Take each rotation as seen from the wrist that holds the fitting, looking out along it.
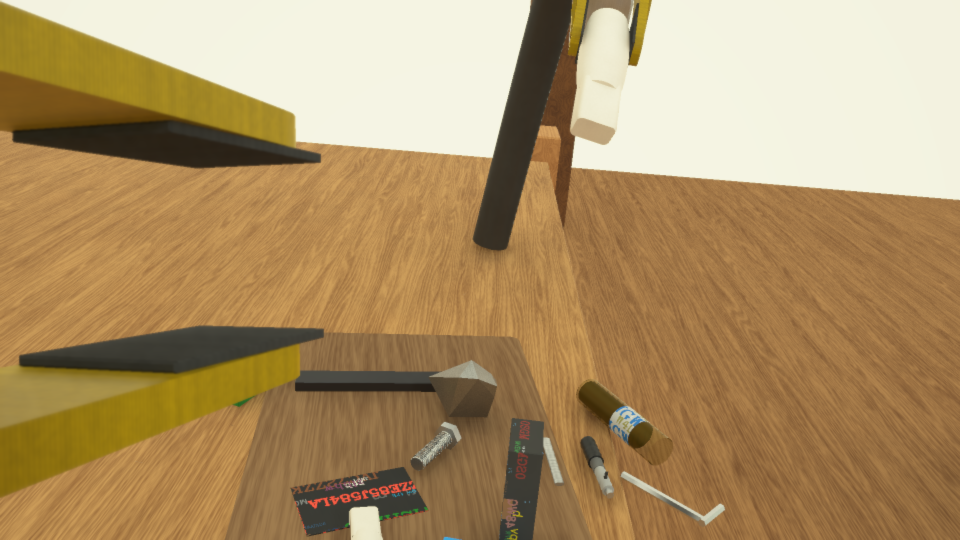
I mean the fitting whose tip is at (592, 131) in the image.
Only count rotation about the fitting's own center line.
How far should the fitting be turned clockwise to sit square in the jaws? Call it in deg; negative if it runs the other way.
+12.0
